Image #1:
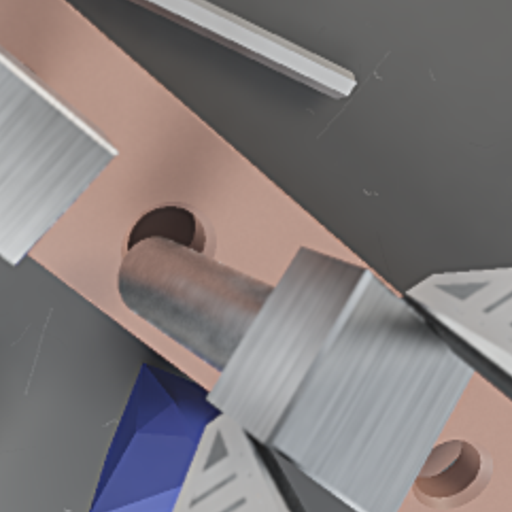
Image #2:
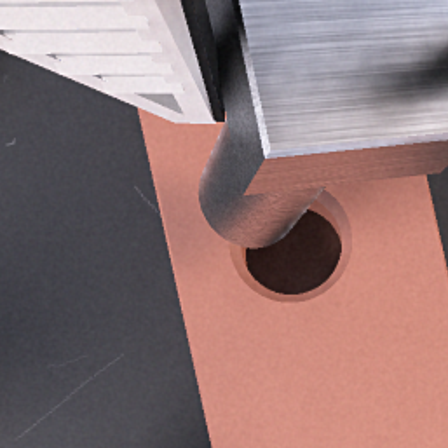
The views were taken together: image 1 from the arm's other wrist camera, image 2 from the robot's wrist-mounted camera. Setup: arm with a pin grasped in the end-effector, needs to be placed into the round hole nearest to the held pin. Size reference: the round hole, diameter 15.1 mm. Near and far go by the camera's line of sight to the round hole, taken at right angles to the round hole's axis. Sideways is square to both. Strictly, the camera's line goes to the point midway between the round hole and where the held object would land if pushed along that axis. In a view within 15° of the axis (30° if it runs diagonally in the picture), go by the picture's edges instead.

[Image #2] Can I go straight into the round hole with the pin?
Not yet. Swing the pin's rear end 18 degrees left and 6 degrees farther from the camera, pivoting on its tip. Shift the pin 4.4 mm right and 4.5 mm closer to the camera. Then push it straight in.

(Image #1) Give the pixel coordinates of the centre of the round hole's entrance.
(169, 246)

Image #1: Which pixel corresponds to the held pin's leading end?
(147, 273)

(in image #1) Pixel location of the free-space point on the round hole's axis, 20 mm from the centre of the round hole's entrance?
(207, 305)

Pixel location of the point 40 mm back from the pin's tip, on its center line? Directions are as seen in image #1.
(321, 371)

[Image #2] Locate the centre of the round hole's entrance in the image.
(290, 241)

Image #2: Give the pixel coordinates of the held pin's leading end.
(246, 201)

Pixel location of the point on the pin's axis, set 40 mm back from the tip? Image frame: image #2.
(328, 69)

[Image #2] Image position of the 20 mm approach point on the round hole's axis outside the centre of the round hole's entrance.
(277, 191)

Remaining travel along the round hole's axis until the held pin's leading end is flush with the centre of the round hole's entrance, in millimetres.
7.9 mm

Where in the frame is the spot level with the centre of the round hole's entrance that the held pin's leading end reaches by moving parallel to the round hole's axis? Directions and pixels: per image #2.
(253, 220)

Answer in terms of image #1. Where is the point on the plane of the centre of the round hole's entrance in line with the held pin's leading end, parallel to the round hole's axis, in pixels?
(136, 252)
